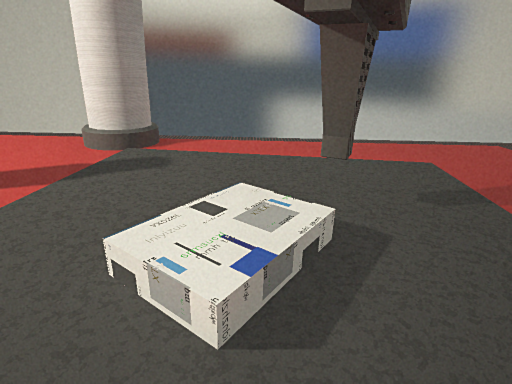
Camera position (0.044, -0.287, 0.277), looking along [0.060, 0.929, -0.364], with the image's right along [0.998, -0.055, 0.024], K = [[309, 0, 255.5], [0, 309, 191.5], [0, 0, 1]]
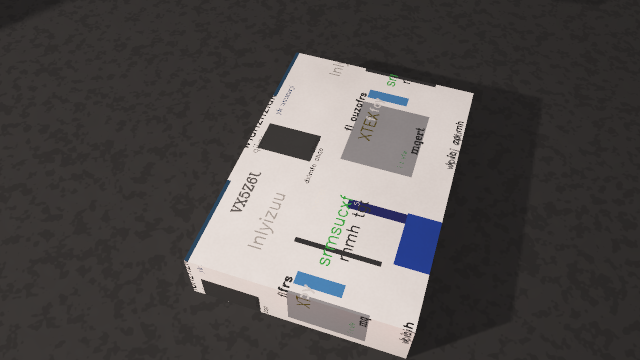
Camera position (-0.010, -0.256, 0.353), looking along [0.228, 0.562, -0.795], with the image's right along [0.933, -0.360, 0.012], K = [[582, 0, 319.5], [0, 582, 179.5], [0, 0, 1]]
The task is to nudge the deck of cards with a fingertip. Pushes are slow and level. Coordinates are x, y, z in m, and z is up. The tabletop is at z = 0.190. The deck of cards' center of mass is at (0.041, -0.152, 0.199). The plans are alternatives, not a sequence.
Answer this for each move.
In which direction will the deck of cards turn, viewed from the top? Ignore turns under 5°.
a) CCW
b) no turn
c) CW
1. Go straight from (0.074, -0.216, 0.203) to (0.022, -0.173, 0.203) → c
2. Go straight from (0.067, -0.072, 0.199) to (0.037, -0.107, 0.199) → a
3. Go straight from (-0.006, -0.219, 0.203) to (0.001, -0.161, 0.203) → c
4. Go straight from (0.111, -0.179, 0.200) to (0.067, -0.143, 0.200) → a
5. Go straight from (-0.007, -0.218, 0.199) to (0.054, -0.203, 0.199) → a
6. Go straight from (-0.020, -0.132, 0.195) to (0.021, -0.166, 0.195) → a
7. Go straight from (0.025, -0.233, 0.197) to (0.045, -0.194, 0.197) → a
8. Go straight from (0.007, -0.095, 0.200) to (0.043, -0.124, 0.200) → c
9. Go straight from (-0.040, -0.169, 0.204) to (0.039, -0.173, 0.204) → a
